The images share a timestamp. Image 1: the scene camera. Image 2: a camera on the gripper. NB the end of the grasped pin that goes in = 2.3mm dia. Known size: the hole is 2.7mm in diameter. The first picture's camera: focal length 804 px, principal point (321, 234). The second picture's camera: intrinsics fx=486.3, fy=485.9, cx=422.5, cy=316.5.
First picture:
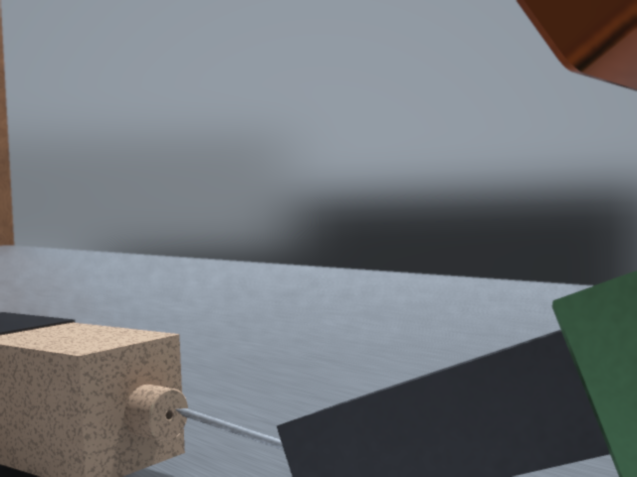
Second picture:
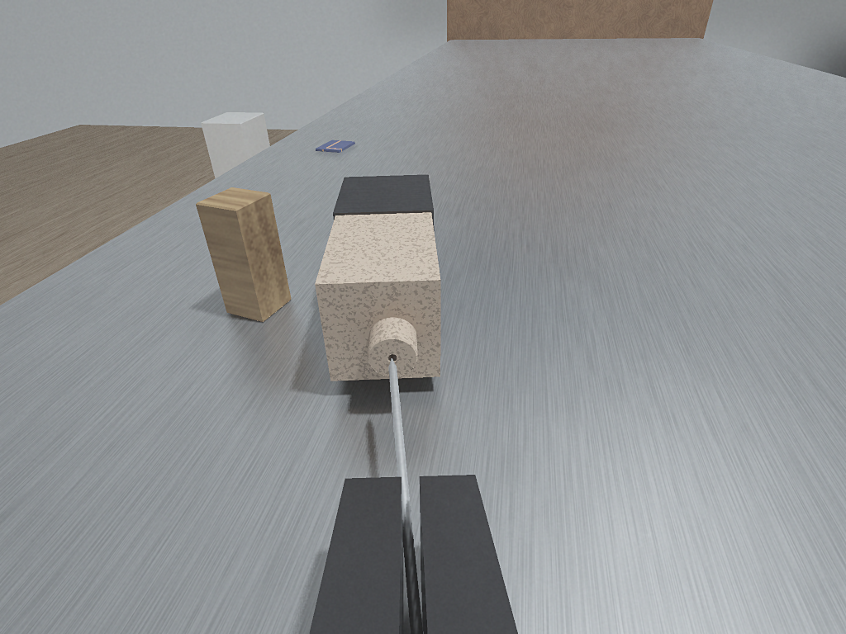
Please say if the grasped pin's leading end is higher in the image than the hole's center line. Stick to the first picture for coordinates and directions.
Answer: Yes
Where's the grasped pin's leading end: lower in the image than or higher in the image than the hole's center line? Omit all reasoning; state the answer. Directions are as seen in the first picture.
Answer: Higher
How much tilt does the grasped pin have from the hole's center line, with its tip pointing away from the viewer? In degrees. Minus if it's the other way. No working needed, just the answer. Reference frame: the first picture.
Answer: -7
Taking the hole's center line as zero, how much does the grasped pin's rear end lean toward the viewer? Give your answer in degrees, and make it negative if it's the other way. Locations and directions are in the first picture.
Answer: -7
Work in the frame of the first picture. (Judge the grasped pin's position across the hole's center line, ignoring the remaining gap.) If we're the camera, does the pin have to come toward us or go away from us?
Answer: away from us
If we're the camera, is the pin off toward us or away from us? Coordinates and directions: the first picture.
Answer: toward us
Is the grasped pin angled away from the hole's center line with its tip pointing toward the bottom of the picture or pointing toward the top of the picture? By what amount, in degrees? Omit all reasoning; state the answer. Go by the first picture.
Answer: Up, 6°
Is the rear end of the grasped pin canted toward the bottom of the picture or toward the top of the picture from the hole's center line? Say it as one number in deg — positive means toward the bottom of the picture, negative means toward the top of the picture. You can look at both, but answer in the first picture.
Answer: +6
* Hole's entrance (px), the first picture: (169, 415)
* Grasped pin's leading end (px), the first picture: (175, 409)
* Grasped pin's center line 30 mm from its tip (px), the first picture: (259, 437)
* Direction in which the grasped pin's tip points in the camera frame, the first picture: [-0.84, -0.14, 0.53]
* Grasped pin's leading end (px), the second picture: (391, 358)
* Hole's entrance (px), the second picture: (392, 358)
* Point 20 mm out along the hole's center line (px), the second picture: (391, 405)
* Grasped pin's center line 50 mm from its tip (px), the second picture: (406, 524)
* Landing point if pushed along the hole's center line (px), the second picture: (391, 353)
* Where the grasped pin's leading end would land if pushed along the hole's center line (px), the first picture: (169, 408)
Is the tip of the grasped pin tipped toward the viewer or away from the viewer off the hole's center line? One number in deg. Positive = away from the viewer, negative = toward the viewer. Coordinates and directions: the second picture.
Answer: -8
